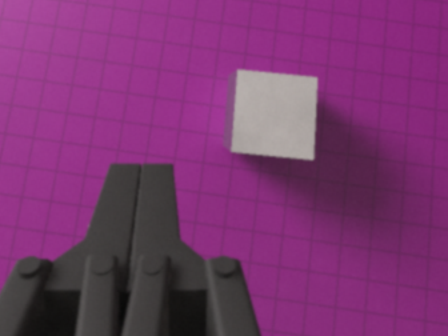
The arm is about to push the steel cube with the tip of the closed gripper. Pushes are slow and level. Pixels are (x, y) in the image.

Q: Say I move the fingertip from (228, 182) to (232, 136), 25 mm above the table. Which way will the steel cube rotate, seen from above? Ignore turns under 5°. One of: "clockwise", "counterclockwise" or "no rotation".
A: clockwise
